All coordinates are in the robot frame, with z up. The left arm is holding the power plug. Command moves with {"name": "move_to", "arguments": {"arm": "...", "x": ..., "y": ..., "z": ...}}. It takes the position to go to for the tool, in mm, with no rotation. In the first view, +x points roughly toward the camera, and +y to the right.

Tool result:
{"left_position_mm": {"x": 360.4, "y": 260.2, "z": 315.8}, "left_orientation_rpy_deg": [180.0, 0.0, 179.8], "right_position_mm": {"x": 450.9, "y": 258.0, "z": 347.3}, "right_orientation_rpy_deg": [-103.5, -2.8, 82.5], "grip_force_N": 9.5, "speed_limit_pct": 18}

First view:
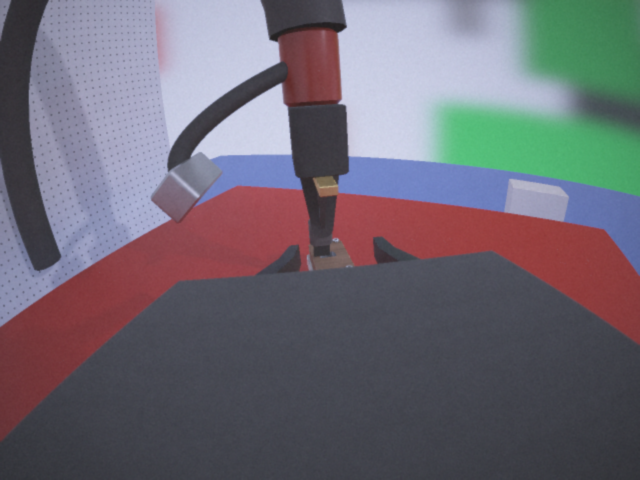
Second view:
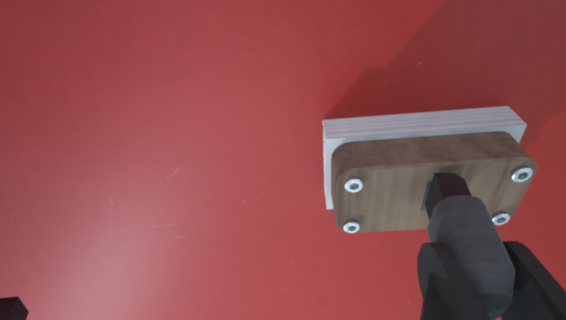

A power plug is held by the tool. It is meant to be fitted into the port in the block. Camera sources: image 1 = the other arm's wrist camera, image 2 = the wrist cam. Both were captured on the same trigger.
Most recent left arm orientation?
[180.0, 0.0, 179.8]
